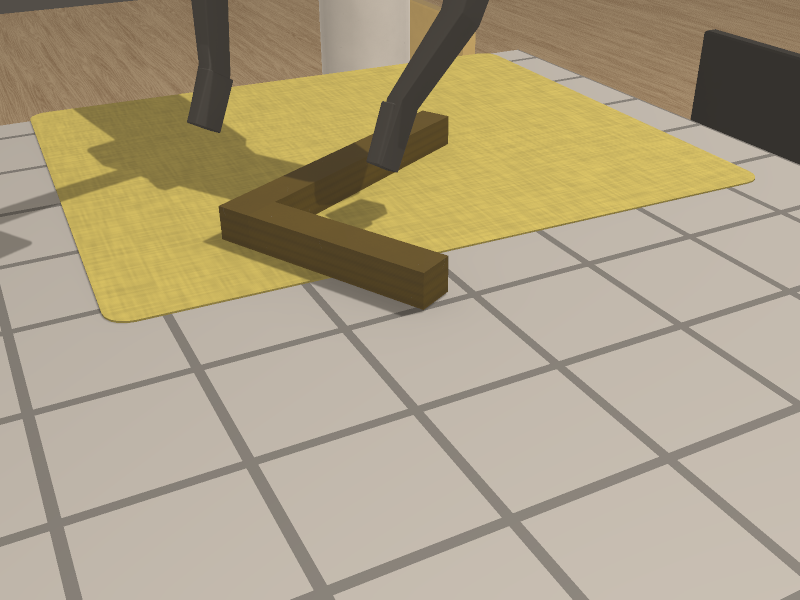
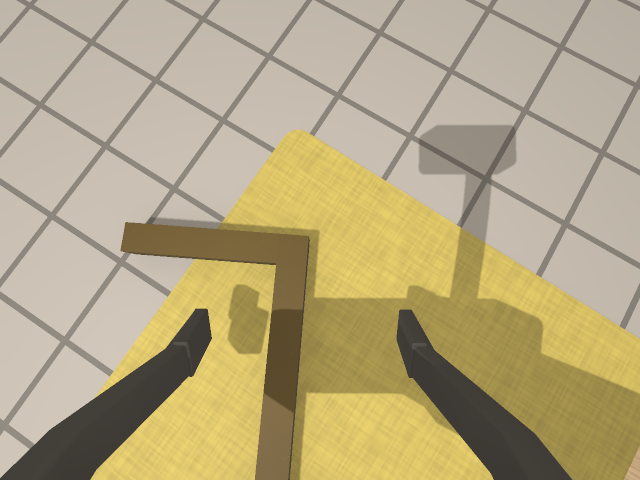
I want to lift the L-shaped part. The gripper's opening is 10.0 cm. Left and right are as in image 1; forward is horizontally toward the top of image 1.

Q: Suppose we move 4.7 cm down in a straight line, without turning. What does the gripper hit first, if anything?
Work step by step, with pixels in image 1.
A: Path of the gripper's tip: (287, 146) to (294, 235)
Height above the table: 2.9 cm to -1.8 cm
After 2.5 cm, a finger hits the table at (223, 177).
Answer: The table
